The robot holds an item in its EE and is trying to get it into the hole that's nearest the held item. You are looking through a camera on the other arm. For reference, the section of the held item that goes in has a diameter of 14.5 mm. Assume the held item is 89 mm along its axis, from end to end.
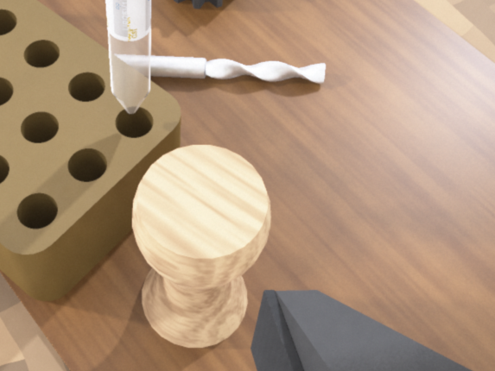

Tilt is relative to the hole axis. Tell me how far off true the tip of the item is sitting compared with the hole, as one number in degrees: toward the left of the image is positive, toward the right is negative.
2°
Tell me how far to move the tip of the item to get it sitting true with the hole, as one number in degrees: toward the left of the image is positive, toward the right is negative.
-2°
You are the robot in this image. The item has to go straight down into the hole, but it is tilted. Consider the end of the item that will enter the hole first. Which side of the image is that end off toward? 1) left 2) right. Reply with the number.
1
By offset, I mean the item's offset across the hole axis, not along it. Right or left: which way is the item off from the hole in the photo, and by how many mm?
Left, 0.8 mm
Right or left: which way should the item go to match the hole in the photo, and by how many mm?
Right, 0.8 mm
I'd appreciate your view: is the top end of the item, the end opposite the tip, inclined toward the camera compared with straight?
No
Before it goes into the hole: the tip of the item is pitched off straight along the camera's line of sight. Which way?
Toward the lens
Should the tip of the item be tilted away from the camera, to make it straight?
Yes
